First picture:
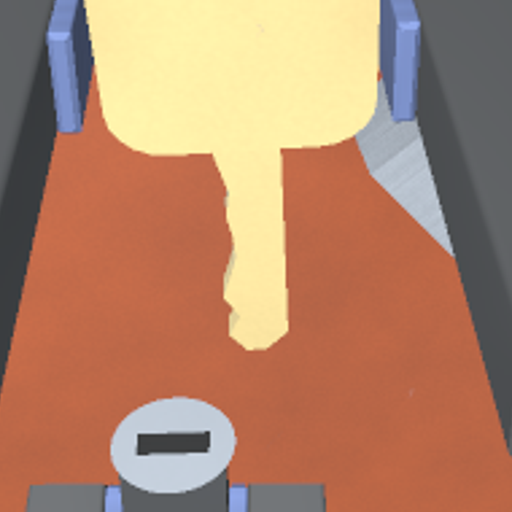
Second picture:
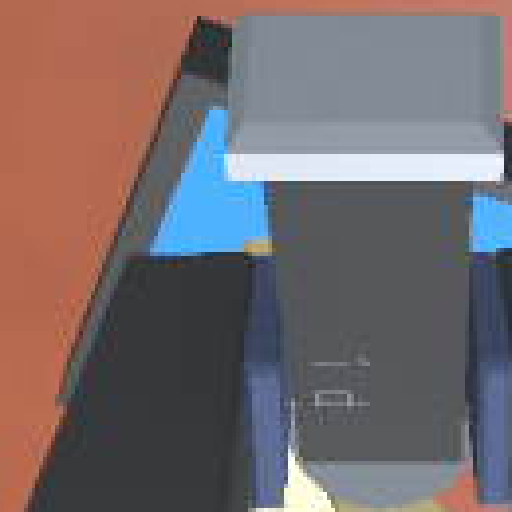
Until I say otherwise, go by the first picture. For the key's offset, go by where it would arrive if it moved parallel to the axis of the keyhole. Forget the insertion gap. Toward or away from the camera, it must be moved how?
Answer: Toward the camera

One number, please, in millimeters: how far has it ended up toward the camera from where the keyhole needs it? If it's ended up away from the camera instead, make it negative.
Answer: -15 mm

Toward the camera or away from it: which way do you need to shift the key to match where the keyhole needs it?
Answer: Toward

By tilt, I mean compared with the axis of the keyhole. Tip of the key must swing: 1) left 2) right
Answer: 1

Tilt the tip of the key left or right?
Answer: Left

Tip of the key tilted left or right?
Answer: Right

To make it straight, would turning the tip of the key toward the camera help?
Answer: Yes

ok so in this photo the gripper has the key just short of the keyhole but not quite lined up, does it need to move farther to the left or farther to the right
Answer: farther to the left

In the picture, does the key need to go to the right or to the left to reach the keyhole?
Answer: It needs to go to the left.
